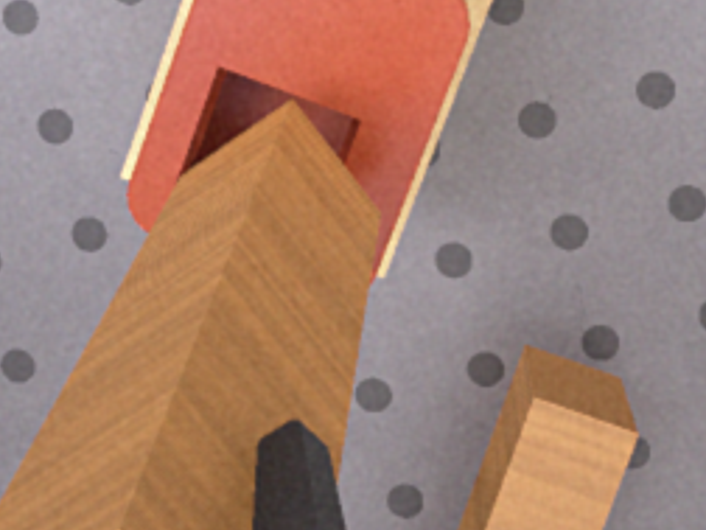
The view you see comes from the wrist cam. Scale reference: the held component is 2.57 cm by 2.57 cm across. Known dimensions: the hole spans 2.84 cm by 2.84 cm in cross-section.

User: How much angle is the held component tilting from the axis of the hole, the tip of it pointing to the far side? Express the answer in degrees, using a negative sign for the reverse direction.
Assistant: -5
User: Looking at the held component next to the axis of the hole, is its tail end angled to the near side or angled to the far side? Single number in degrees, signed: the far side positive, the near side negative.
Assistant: 5
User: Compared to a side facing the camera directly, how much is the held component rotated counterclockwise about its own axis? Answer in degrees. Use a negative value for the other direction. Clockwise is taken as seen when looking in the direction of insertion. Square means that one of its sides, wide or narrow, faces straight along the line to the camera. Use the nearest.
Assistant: -34
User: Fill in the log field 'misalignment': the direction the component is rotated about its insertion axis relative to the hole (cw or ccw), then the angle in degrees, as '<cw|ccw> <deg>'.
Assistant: cw 33
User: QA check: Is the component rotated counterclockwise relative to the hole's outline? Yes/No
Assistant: No
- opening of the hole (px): (264, 161)
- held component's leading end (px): (279, 194)
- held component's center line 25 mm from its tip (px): (254, 265)
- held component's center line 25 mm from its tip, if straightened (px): (260, 253)
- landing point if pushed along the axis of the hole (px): (286, 173)
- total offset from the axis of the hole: 5 mm
